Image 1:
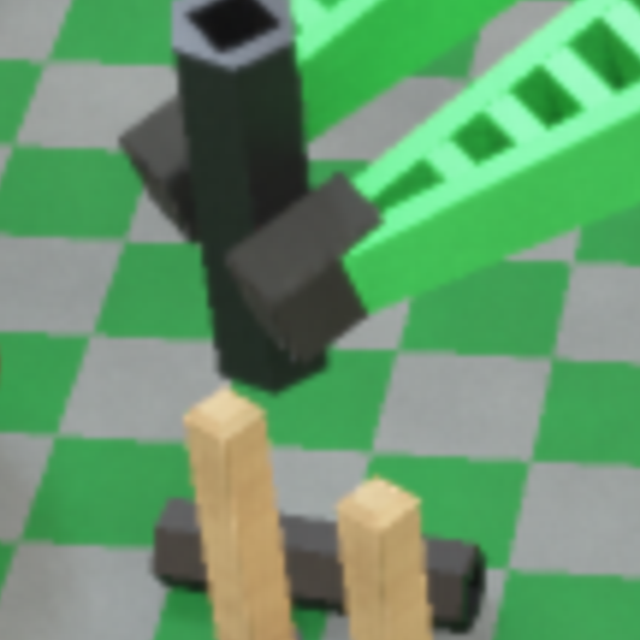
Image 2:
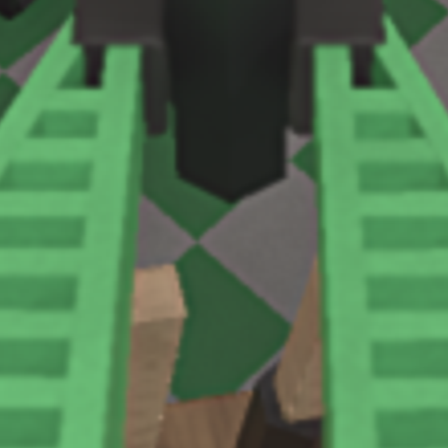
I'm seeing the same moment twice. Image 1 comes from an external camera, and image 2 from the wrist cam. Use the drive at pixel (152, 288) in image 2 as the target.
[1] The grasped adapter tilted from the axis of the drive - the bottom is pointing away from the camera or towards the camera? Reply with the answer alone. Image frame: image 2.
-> towards

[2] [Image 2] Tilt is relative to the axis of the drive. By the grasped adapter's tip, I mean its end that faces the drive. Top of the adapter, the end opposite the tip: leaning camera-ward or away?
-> Away

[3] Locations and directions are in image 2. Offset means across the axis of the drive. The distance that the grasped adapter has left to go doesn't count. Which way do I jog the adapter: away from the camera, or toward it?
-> toward

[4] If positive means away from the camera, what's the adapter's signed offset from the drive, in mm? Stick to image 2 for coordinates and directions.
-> +7.4 mm

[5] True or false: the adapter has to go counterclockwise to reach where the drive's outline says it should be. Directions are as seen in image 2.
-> True.

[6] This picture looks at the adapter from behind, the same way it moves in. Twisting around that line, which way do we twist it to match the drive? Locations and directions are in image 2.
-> Counterclockwise.

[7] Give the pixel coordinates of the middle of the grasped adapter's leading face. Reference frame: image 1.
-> [272, 350]

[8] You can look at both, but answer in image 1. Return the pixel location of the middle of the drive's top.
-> [376, 495]

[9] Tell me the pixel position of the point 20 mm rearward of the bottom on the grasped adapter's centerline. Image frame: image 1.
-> [255, 207]

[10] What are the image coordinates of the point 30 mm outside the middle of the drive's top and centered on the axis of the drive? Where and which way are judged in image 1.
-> [351, 263]

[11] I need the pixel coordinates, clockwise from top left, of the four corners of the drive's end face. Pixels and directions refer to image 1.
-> [340, 497], [375, 472], [411, 493], [376, 519]

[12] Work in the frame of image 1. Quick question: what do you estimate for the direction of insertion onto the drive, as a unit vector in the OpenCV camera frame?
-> [0.04, 0.70, 0.71]

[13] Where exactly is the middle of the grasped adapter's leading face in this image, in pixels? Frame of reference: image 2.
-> [232, 154]

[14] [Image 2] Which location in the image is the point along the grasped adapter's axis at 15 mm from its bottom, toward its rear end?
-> [230, 63]

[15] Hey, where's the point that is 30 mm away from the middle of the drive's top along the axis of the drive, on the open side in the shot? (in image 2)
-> [178, 143]

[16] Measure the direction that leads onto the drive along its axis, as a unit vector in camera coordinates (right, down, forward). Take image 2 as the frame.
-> [-0.13, 0.58, 0.80]

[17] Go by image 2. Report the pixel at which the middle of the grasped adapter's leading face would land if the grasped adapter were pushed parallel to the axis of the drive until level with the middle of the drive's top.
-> [212, 239]

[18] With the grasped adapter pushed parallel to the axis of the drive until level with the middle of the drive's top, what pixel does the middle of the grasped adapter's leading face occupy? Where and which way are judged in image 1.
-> [290, 488]

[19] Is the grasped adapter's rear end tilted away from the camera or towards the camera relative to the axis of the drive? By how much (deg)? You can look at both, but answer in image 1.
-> 8° towards

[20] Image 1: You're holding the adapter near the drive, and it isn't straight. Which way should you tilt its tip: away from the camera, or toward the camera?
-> toward
